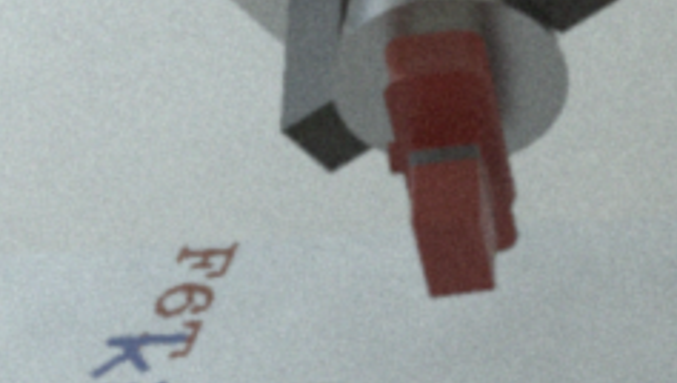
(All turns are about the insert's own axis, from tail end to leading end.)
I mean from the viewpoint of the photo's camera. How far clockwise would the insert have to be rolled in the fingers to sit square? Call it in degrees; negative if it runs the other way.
-30

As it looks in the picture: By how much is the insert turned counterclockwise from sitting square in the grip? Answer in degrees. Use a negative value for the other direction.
-30

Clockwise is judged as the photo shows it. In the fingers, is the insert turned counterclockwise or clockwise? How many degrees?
Clockwise, 30°

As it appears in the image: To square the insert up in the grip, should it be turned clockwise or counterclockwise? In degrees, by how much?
Counterclockwise, 30°
